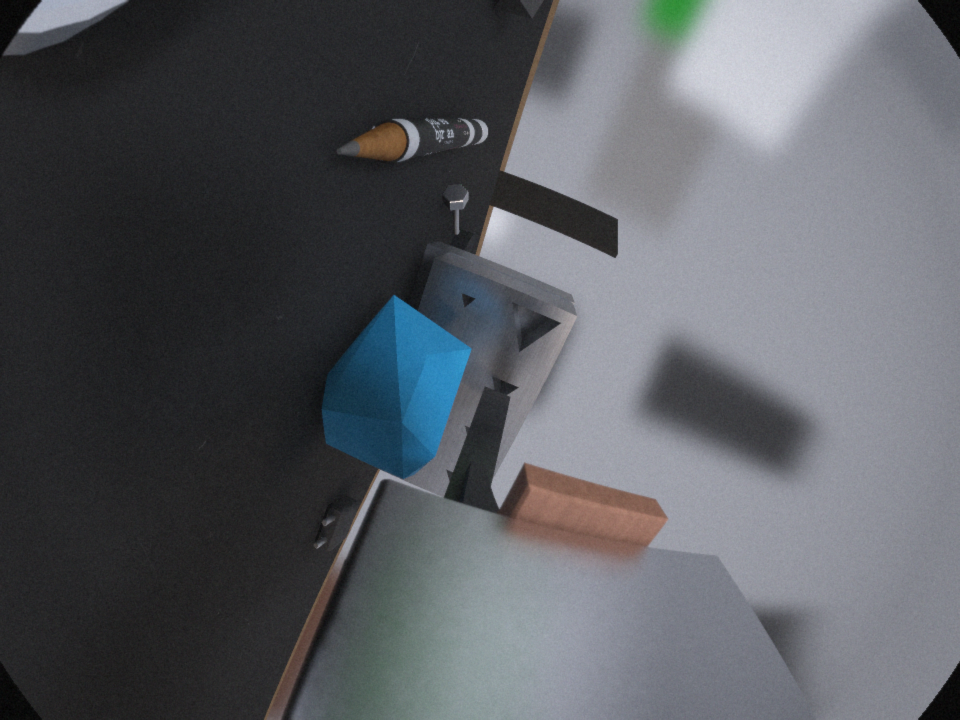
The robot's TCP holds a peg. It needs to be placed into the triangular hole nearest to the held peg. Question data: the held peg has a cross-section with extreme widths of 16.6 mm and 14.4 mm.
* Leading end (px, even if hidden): (495, 397)
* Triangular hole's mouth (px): (502, 388)
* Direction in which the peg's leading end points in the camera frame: [0.18, -0.38, 0.91]
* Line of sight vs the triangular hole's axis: 28°
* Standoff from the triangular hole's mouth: 10.0 mm
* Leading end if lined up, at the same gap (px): (500, 396)
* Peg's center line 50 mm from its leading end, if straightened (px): (480, 446)
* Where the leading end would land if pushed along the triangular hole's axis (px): (497, 389)
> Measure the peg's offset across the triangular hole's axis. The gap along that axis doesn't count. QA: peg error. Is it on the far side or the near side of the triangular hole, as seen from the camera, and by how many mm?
Far side, 1.7 mm
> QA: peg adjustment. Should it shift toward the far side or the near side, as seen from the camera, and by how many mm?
Near side, 1.7 mm
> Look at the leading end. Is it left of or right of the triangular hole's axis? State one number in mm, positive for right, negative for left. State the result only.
-3.1
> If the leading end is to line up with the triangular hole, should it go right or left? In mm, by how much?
Right, 3.1 mm
